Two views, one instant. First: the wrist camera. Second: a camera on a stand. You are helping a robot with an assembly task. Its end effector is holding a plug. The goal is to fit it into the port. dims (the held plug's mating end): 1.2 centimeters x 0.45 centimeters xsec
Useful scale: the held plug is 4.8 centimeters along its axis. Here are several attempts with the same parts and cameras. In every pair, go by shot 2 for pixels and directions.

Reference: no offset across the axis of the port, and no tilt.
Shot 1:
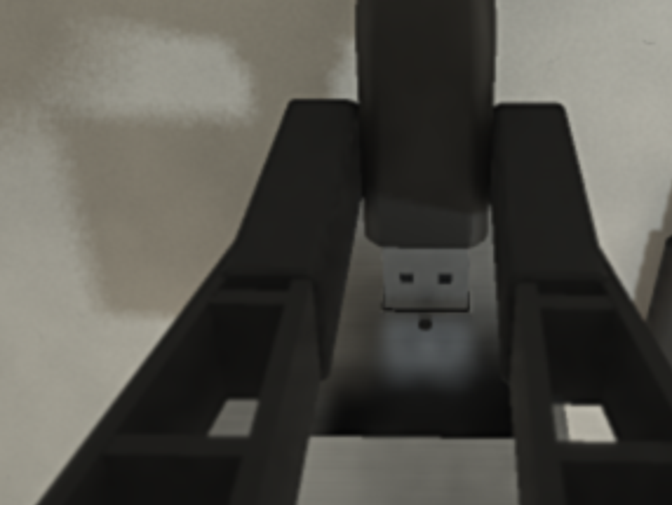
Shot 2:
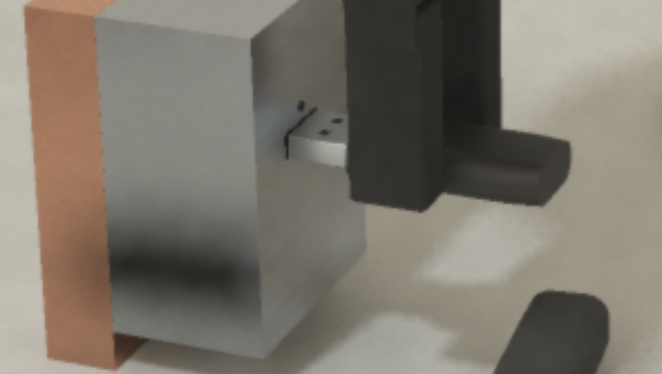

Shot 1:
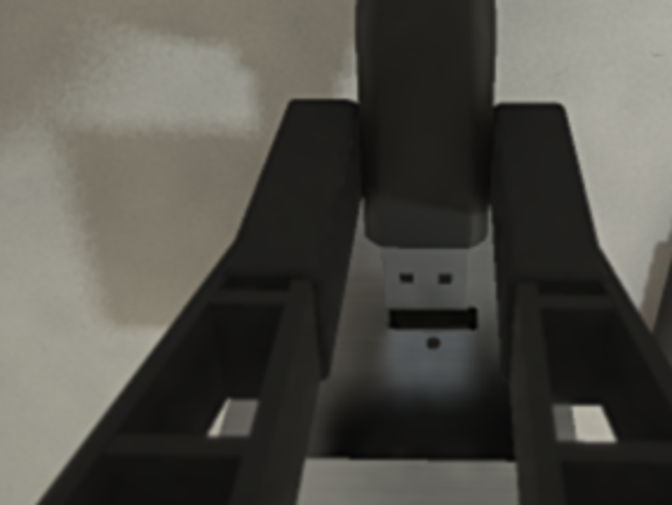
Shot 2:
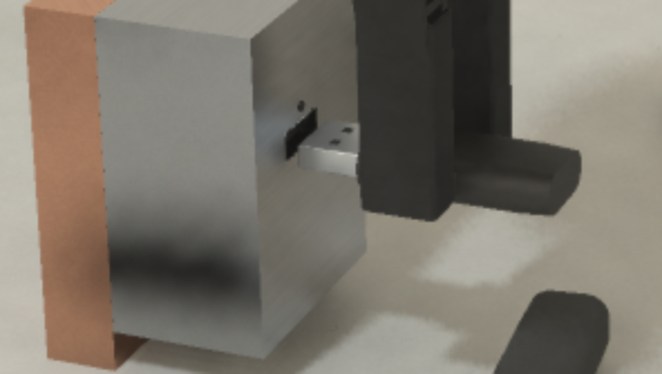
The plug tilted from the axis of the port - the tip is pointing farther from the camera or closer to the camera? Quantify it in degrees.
0 degrees
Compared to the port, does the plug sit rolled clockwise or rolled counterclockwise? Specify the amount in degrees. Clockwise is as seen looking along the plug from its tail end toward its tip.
0 degrees
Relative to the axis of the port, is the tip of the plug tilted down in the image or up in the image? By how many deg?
0 degrees
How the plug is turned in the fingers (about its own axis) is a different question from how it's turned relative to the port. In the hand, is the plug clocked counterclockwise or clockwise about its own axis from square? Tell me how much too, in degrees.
0 degrees
